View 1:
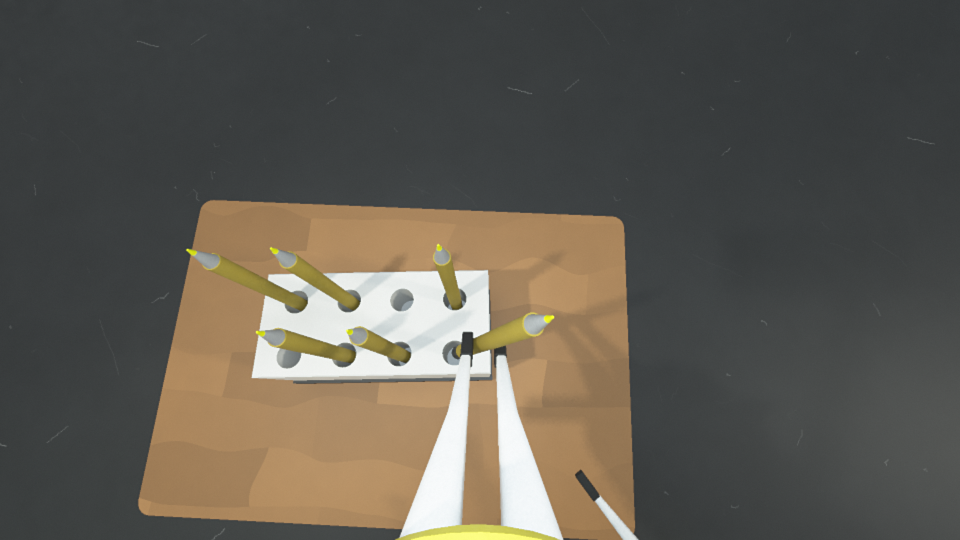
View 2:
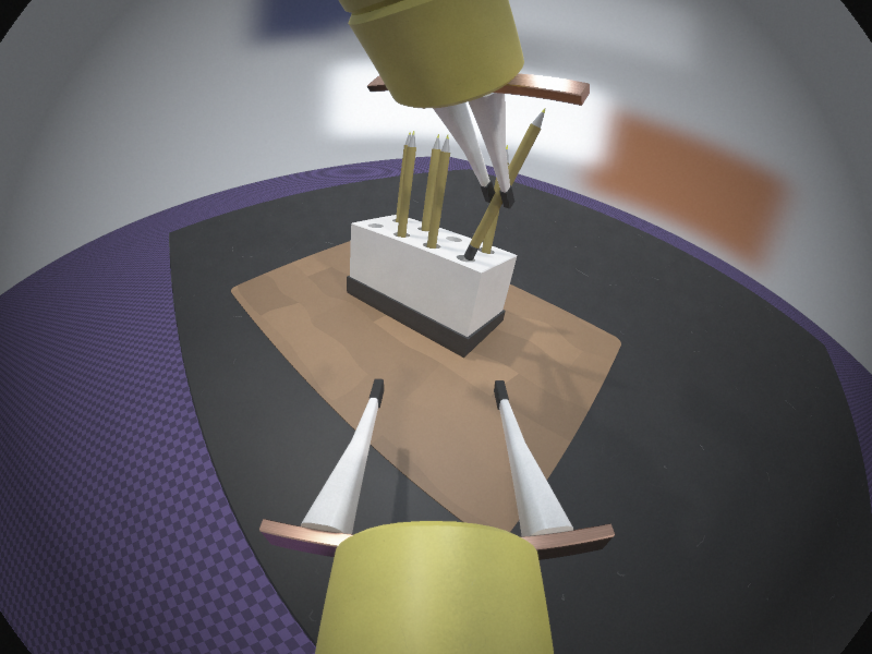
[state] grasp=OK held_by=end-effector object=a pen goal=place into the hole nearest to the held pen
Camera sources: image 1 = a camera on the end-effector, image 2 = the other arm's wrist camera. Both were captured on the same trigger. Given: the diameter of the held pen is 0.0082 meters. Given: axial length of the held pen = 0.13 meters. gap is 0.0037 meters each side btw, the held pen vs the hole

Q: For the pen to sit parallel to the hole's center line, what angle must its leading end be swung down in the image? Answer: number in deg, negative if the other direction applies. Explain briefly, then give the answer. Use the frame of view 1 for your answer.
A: Leading end at (457,352)
50 mm back along its center line: (479,344)
If it were straight, that would be at (451,342)
The difference has a component of 1.0 px down in the image
At about 2.01 px/mm, that's 1.0 / 2.01 = 0.5 mm
Its rear end leans asin(0.5 / 50) = 1° that way, so its leading end points up in the image
Final answer: 1
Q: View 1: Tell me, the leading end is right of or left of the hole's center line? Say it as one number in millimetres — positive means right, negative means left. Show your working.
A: Leading end at (457,352), hole at (454,352)
Gap along the axis ≈ 1.0 mm
Pushed straight in, it lands at (457,352)
Its miss has a component of 3.2 px right
Scale that way ≈ 1.58 px/mm
Offset = 3.2 / 1.58 = 2.0 mm
Final answer: 2.0
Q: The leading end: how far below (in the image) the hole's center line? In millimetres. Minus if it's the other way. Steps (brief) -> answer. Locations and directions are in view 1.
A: Leading end at (457,352), hole at (454,352)
Gap along the axis ≈ 1.0 mm
Pushed straight in, it lands at (457,352)
Its miss has a component of 0.0 px down in the image
Scale that way ≈ 1.62 px/mm
Offset = 0.0 / 1.62 = 0.0 mm
Final answer: 0.0
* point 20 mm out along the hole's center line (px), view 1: (452,349)
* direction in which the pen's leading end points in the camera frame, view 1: [-0.28, 0.29, 0.92]
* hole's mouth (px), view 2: (465,258)
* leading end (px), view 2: (468,258)
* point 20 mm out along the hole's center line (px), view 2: (470,235)
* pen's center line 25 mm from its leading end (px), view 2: (481,232)
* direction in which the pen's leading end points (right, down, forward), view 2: [-0.35, 0.67, 0.65]
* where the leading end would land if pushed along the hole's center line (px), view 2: (467,259)
